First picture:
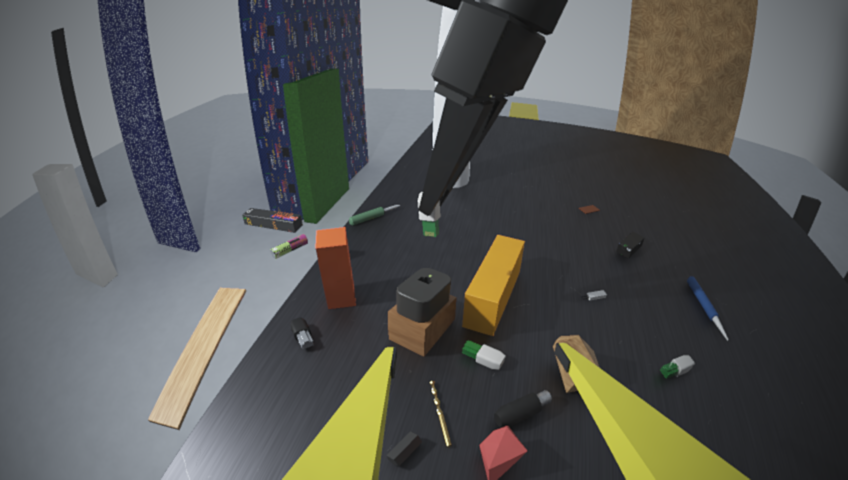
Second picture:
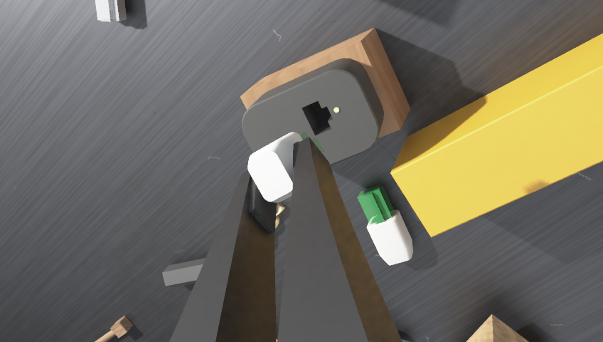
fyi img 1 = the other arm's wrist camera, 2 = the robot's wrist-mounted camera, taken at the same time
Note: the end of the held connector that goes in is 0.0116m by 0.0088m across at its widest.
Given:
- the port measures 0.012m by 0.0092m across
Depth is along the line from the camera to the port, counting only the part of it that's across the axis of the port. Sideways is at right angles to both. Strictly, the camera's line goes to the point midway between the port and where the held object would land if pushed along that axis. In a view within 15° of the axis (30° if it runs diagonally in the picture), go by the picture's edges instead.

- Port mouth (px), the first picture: (425, 280)
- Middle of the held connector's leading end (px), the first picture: (431, 234)
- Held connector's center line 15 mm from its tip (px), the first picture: (430, 218)
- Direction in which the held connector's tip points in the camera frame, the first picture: [0.08, 0.91, 0.40]
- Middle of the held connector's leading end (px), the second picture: (305, 151)
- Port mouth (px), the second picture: (316, 118)
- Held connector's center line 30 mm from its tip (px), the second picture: (278, 171)
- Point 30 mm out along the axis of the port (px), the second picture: (301, 141)
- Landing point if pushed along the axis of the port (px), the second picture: (327, 115)
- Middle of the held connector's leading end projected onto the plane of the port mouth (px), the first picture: (428, 278)
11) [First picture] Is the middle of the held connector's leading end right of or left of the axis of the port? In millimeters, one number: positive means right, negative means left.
2.6
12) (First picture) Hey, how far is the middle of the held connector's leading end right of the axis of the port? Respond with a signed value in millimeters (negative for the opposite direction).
2.6
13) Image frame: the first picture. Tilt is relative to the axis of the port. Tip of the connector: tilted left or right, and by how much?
Right by 7.7°
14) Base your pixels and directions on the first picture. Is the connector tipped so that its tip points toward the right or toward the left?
Its tip points toward the right.
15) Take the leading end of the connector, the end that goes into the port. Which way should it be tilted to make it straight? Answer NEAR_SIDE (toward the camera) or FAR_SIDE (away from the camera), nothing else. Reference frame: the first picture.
FAR_SIDE
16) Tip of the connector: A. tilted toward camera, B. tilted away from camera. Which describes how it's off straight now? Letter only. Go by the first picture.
A
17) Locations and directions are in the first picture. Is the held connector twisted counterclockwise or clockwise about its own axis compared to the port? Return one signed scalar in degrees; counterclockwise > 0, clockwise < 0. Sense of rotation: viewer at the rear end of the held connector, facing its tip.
6.0
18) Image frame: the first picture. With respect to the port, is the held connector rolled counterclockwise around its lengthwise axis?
Yes
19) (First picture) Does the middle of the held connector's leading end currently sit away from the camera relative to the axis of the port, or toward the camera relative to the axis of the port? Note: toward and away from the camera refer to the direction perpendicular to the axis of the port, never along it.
Away
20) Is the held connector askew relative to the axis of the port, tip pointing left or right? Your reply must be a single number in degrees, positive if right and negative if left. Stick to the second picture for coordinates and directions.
7.4
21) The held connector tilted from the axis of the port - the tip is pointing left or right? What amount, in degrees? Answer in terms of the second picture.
Right, 7.4°
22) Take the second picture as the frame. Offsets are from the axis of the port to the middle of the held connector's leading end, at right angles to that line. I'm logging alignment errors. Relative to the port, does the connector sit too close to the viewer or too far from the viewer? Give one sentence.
It sits too close to the viewer.
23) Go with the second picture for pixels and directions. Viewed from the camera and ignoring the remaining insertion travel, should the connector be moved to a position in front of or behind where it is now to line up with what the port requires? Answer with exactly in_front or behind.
behind
